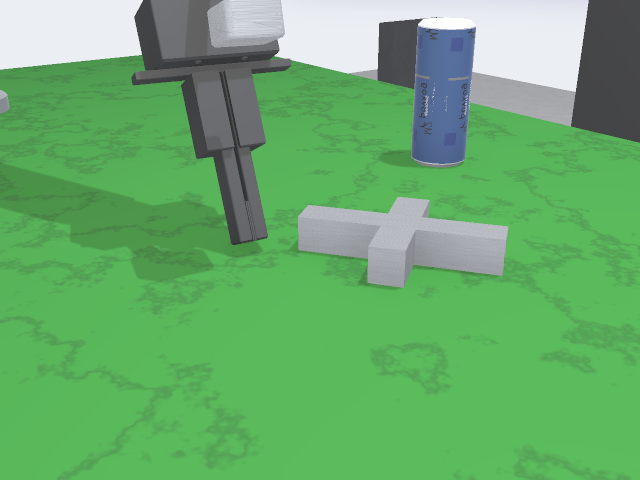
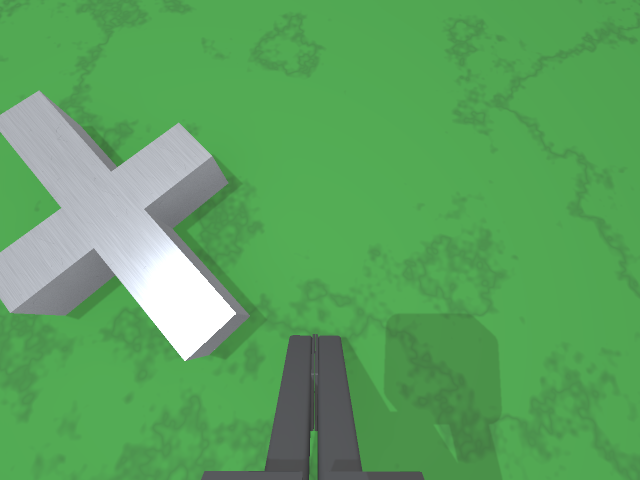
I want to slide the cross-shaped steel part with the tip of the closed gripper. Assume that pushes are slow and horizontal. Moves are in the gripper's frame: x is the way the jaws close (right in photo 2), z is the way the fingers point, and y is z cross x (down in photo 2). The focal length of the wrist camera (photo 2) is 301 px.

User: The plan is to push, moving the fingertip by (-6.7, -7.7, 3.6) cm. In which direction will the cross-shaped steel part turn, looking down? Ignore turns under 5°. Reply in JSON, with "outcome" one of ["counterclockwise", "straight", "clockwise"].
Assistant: {"outcome": "counterclockwise"}

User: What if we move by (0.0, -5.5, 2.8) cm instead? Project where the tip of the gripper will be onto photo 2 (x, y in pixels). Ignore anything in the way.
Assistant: (316, 222)

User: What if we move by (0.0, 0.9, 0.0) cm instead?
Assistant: (314, 377)
